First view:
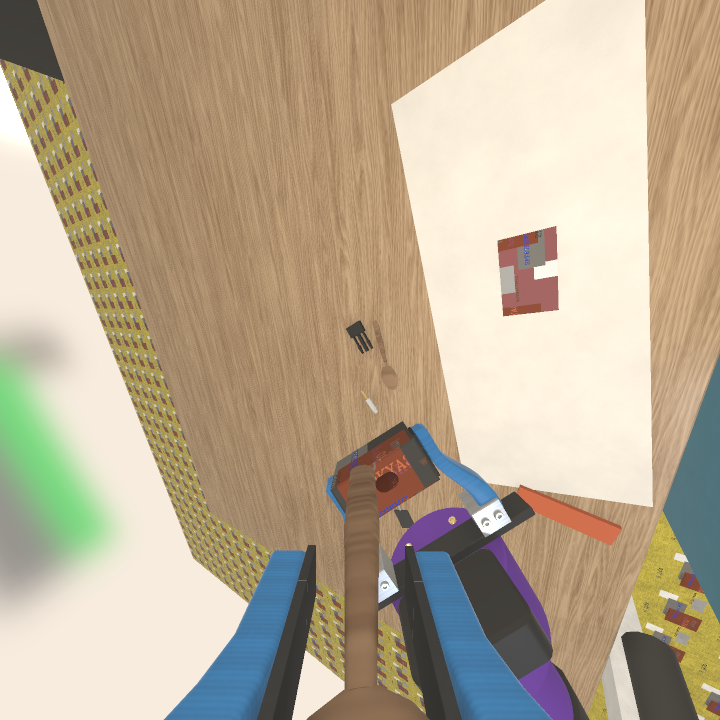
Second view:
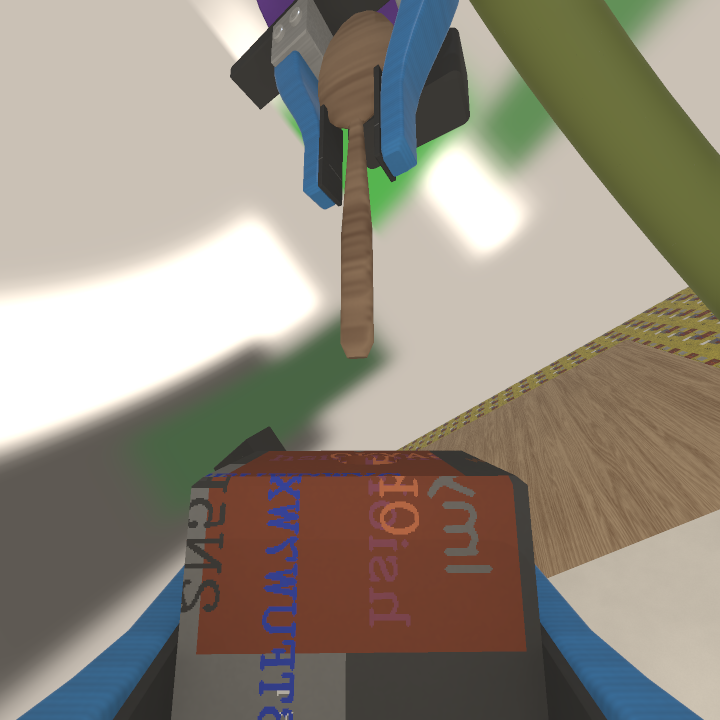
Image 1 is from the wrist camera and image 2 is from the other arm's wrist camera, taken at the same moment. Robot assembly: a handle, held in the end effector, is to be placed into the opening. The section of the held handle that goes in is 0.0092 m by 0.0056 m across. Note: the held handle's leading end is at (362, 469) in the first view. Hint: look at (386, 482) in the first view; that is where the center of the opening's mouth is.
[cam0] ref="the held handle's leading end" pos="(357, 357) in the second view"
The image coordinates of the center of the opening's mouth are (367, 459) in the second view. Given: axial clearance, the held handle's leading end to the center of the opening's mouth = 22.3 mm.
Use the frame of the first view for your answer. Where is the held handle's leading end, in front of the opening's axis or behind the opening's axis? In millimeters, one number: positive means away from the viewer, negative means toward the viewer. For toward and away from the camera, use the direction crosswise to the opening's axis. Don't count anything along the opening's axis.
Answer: -16
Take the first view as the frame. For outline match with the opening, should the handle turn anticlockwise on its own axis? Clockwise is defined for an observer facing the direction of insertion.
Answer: yes
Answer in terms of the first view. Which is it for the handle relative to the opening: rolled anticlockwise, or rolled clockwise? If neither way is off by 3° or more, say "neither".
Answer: clockwise
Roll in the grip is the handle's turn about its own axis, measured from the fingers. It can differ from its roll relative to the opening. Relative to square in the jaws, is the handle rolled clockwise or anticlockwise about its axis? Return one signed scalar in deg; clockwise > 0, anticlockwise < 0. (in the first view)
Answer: -10
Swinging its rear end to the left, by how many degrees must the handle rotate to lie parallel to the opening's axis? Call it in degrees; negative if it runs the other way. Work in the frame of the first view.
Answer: 0
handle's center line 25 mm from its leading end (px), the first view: (362, 502)
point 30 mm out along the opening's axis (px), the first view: (394, 518)
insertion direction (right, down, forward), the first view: [0.01, 0.01, 1.00]
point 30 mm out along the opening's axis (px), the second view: (367, 305)
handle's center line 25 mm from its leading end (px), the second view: (356, 269)
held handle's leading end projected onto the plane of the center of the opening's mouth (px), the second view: (357, 444)
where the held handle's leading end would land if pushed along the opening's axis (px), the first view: (362, 450)
